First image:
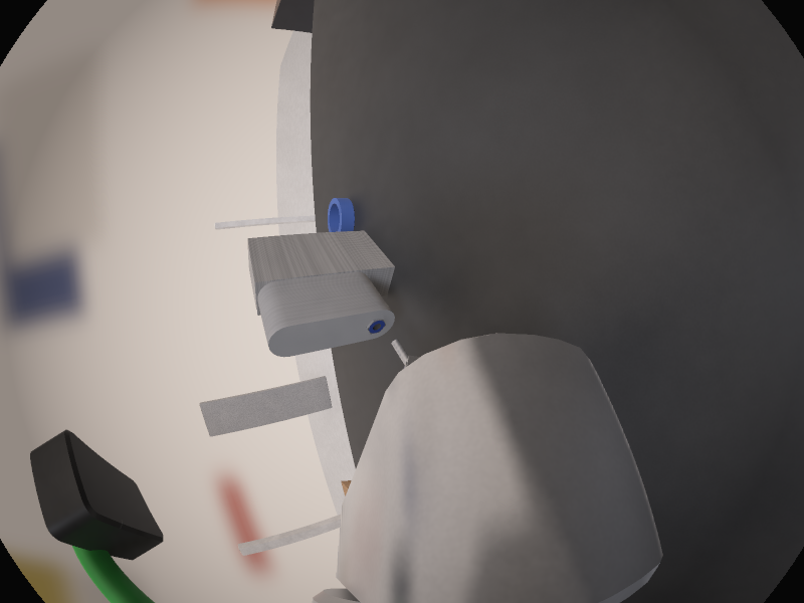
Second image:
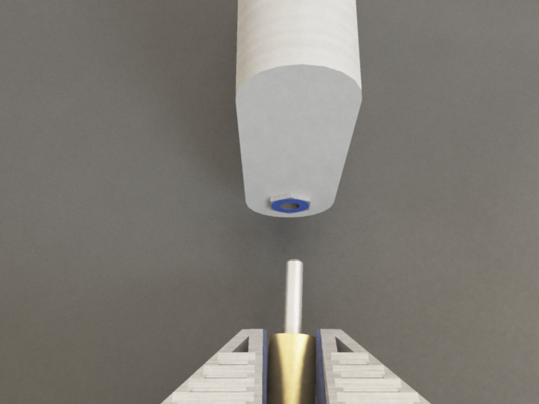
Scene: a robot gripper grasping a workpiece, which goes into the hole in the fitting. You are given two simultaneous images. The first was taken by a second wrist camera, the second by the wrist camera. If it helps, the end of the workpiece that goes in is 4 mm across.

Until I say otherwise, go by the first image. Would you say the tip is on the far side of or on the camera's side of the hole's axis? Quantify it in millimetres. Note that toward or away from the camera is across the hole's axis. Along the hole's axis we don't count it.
Far side, 1.1 mm

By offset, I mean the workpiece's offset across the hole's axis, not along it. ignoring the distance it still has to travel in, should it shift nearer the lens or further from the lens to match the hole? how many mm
nearer the lens, 1.1 mm
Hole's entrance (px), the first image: [376, 326]
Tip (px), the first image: [394, 341]
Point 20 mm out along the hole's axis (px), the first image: [394, 354]
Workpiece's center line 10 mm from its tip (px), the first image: [404, 356]
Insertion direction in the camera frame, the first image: [-0.49, -0.63, 0.60]
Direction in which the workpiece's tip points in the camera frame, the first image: [-0.48, -0.67, 0.58]
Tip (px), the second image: [294, 260]
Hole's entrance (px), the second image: [289, 205]
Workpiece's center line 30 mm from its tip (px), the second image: [290, 392]
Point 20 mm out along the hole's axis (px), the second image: [291, 287]
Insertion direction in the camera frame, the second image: [0.00, -0.93, 0.37]
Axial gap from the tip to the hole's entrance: 12.6 mm
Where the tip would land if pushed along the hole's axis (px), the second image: [293, 211]
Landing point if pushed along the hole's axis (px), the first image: [383, 324]
